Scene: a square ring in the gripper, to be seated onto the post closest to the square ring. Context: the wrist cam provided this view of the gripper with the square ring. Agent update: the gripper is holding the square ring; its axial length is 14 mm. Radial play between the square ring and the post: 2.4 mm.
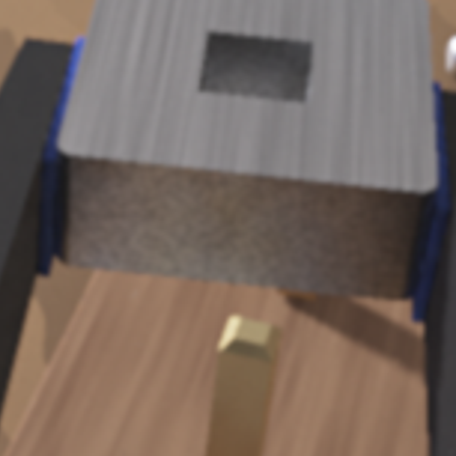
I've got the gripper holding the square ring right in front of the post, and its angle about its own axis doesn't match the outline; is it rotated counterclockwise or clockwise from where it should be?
It's rotated 9° counterclockwise from where it should be.
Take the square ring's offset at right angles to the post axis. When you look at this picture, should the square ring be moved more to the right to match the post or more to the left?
right
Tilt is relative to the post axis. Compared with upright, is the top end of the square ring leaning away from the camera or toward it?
toward
